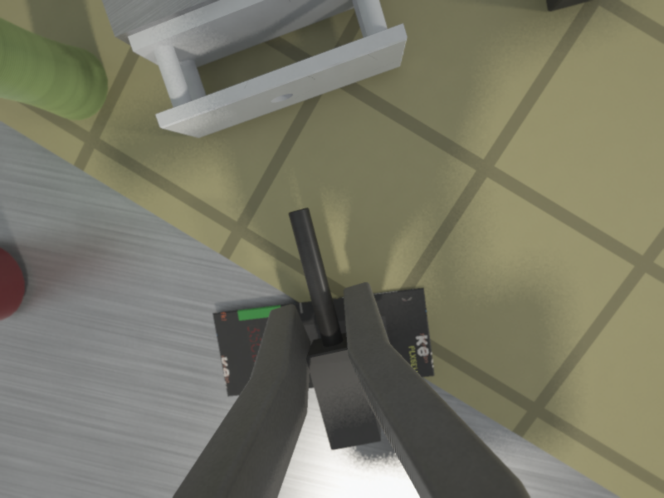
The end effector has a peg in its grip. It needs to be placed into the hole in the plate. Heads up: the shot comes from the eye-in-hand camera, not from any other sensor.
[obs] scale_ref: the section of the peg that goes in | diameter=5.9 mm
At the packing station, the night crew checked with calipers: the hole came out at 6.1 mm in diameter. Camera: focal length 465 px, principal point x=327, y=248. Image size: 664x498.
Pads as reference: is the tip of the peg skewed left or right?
right
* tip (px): x=298, y=209
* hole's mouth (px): x=282, y=98
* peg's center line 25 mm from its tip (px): x=321, y=297
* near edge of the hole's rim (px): x=281, y=95
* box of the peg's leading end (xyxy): [287, 207, 308, 212]
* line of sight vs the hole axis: 77°
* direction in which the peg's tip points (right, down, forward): [-0.25, -0.96, -0.11]
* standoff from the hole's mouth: 29.1 mm
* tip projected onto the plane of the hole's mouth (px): x=263, y=105
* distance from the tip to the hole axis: 5.3 mm
